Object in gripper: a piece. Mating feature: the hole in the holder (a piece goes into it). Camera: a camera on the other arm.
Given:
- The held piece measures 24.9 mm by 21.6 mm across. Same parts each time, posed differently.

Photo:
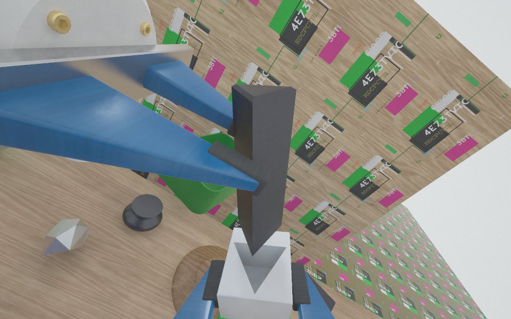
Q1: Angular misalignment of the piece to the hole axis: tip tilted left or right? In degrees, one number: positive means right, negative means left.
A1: 0.0

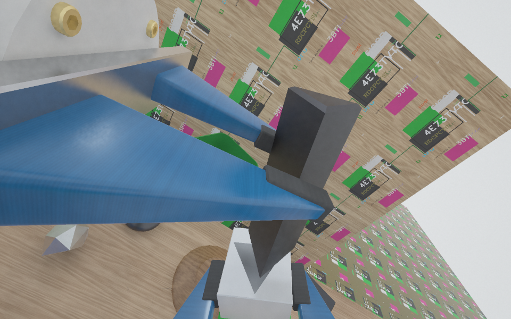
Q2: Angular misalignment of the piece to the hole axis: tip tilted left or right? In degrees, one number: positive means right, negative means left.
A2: -11.3

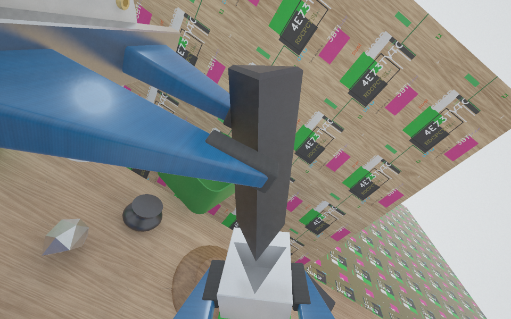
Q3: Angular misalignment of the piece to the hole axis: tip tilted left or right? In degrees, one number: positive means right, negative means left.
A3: 0.0

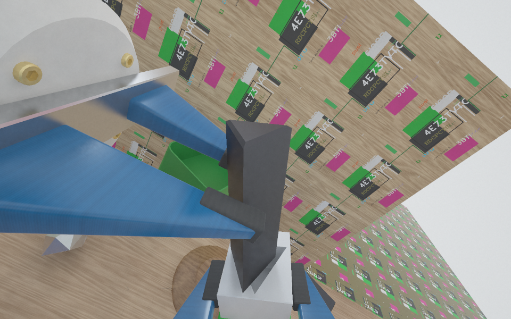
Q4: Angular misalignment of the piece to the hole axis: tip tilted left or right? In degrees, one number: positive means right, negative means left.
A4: -1.4

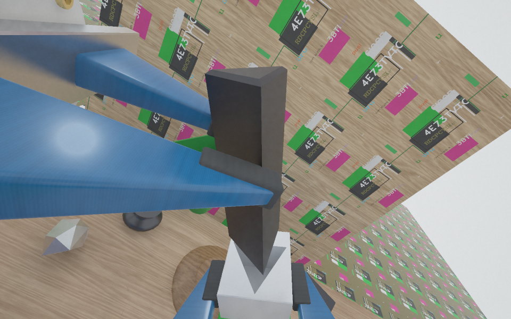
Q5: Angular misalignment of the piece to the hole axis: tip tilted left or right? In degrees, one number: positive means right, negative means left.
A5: 2.0

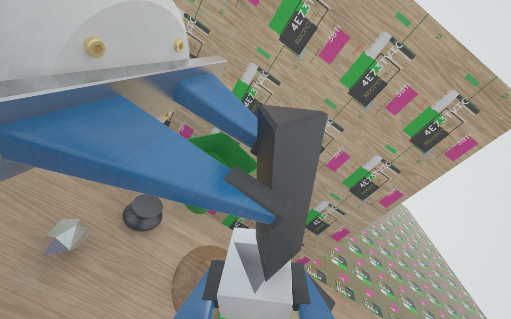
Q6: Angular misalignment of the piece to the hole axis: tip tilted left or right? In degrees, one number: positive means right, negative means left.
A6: 0.0

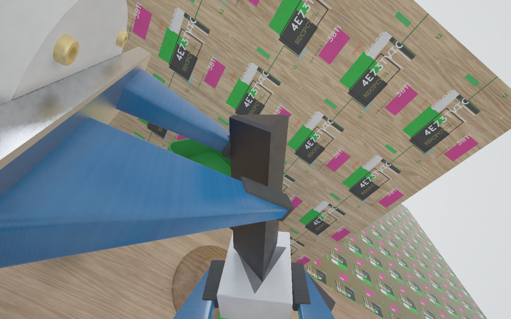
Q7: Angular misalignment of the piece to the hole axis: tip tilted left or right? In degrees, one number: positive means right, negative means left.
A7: -0.5

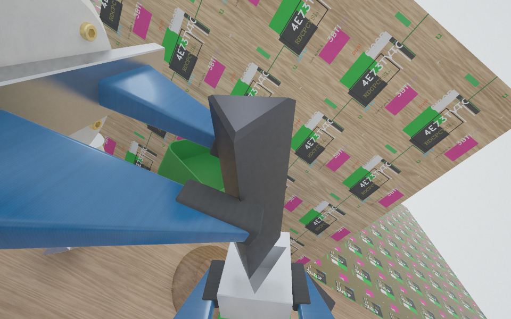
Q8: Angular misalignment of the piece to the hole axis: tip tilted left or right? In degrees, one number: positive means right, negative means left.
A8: 1.5
